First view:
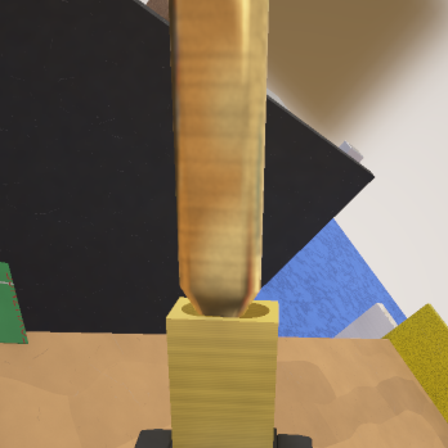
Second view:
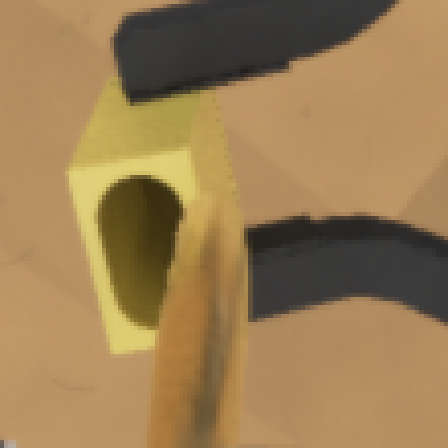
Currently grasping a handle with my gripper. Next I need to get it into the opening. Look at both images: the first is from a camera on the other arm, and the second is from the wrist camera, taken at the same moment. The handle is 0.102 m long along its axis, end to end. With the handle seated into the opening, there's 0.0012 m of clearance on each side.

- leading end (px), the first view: [220, 312]
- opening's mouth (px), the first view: [225, 309]
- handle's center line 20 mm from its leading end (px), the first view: [219, 166]
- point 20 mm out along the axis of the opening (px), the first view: [225, 176]
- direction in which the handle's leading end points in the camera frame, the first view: [-0.03, 0.93, 0.37]
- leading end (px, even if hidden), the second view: [218, 247]
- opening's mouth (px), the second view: [149, 254]
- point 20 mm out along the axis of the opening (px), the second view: [131, 326]
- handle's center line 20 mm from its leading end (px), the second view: [207, 319]
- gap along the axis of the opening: 1.5 mm
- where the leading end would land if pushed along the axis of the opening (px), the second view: [218, 243]
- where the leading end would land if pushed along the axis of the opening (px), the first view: [220, 322]

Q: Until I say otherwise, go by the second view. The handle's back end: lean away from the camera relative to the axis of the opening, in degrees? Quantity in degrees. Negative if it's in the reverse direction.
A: 0

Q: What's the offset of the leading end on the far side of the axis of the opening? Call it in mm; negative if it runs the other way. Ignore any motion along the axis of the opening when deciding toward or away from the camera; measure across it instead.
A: -2.2

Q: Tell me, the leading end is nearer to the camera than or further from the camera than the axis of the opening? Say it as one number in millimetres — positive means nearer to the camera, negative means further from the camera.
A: 2.2

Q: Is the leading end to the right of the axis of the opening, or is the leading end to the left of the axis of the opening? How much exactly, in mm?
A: right, 5.6 mm

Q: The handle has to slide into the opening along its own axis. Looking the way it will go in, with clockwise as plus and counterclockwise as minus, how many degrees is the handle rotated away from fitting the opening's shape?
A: +7°

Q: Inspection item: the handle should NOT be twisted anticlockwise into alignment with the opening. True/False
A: False

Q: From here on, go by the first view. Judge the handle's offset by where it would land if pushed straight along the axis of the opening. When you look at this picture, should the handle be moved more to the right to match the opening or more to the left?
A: right

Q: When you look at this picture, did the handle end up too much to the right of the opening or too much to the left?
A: left
